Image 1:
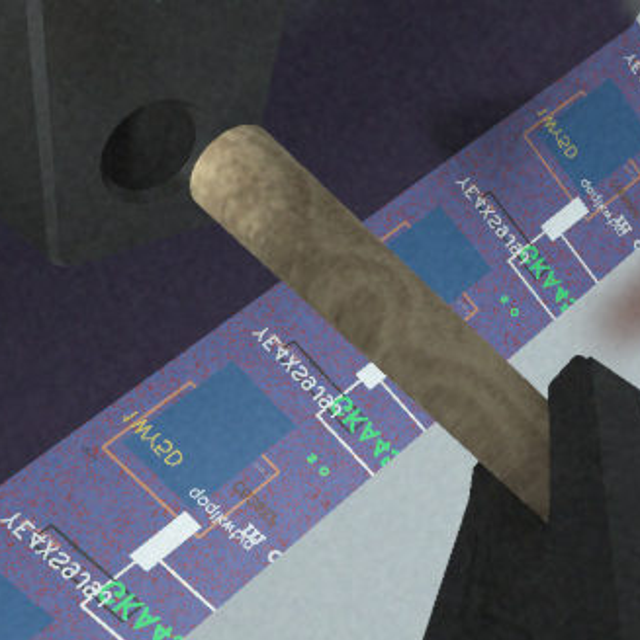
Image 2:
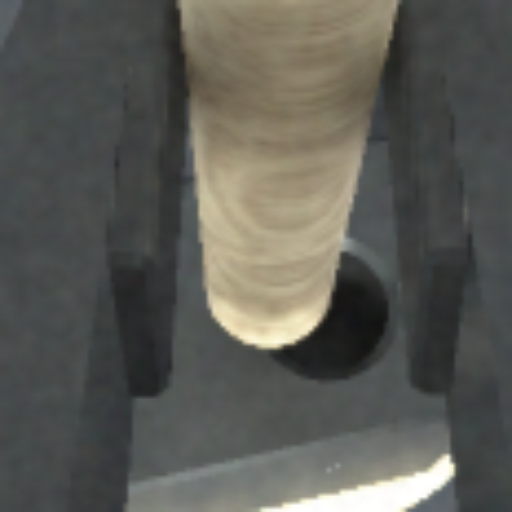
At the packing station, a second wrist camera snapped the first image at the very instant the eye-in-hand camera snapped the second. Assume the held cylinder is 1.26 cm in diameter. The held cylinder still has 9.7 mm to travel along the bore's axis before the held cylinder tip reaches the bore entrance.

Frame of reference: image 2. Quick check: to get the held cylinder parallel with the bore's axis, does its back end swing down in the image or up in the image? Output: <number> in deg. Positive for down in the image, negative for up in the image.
+1.2
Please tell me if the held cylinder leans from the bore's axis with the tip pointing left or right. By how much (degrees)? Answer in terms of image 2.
1.2° left
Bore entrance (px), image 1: [158, 154]
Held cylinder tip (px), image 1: [232, 168]
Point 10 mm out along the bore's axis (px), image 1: [219, 209]
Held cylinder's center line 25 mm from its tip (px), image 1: [382, 308]
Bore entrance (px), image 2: [326, 305]
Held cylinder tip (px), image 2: [268, 283]
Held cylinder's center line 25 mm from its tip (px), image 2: [274, 202]
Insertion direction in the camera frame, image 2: [0.00, 0.42, 0.91]
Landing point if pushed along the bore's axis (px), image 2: [269, 306]
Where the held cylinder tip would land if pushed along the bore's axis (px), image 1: [171, 111]
